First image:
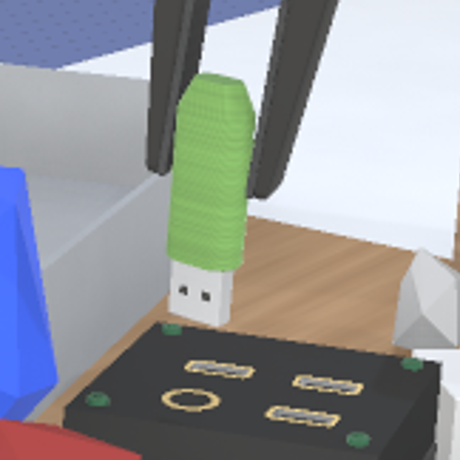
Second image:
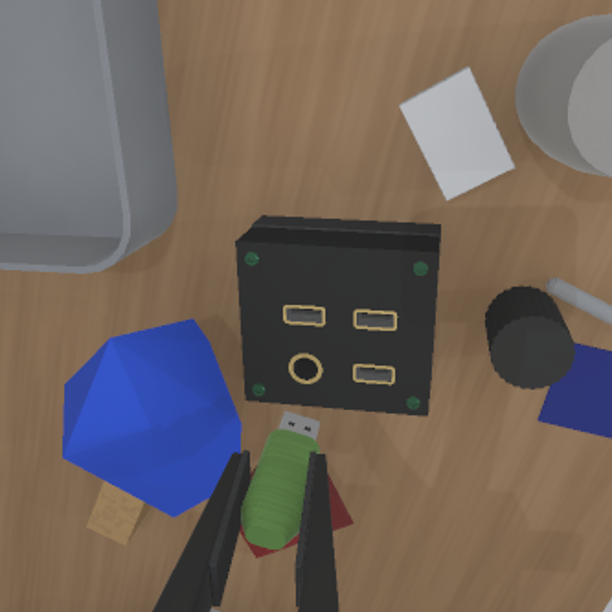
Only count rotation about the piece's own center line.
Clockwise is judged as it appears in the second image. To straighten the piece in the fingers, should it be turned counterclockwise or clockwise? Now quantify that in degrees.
16° counterclockwise

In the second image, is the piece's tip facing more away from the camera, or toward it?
Away

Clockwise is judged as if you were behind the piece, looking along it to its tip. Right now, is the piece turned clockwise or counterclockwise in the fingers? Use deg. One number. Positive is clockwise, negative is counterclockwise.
16
